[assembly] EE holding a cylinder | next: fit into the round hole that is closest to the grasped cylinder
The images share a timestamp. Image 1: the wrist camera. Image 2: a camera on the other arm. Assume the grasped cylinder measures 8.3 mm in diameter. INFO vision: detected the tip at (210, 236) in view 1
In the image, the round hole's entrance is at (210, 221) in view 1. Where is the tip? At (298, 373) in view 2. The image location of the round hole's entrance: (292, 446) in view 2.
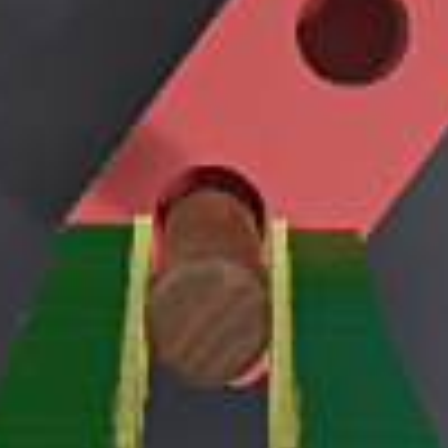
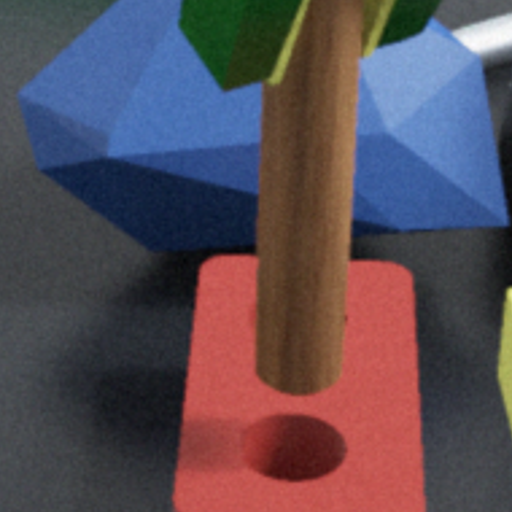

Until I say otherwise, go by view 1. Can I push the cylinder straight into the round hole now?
Yes. It's lined up and straight, so slide it straight in.
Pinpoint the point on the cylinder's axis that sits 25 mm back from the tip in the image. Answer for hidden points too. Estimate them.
(209, 273)
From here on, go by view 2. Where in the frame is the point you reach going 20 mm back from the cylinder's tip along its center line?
(305, 192)
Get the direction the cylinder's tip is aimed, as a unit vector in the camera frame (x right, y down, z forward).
[-0.01, 0.84, 0.54]
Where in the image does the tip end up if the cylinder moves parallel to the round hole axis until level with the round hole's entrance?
(294, 448)
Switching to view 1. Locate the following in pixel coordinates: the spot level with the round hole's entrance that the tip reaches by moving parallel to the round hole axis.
(210, 225)
